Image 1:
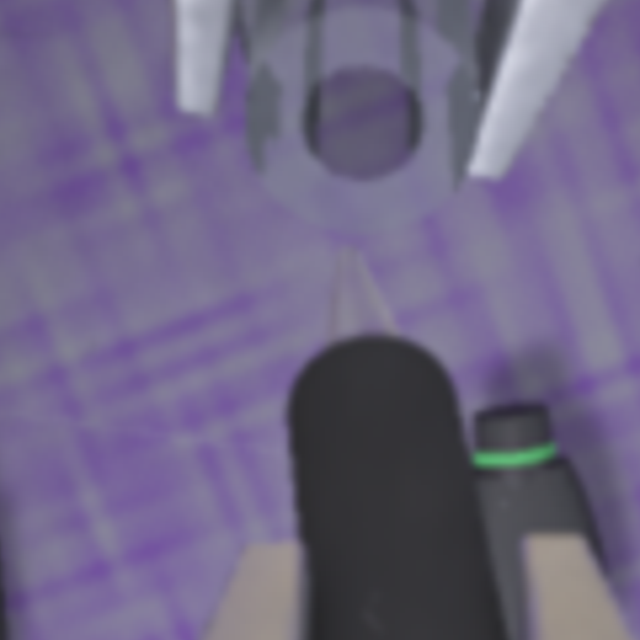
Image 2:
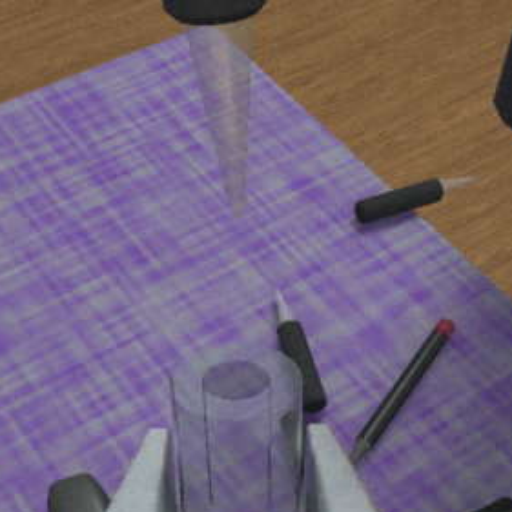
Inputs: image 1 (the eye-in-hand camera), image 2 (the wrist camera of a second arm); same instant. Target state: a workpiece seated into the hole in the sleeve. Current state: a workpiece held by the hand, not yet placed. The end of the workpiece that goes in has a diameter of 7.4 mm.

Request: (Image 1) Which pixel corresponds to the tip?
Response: (348, 254)
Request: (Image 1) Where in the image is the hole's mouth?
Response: (362, 123)
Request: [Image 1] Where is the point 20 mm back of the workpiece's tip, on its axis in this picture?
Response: (368, 386)
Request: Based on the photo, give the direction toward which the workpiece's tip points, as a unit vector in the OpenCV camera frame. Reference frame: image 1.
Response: [-0.07, -0.58, 0.81]
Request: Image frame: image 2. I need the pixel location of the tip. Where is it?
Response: (238, 214)
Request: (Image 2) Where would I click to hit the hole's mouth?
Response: (236, 379)
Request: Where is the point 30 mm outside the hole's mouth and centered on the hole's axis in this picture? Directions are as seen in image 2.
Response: (228, 168)
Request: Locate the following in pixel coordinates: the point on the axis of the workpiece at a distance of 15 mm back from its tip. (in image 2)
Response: (224, 86)
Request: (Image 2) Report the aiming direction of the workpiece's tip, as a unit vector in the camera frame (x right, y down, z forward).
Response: [0.09, 0.73, 0.68]
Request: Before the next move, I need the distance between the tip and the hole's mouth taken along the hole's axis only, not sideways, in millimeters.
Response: 24.2
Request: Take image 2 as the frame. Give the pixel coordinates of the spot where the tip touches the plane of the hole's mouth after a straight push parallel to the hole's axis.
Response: (243, 378)
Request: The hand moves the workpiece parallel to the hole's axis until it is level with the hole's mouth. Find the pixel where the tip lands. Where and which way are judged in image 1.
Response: (349, 123)
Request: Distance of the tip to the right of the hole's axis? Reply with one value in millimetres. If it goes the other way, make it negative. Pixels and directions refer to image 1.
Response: -1.0
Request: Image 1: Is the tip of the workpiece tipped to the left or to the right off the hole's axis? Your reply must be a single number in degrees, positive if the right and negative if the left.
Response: -4
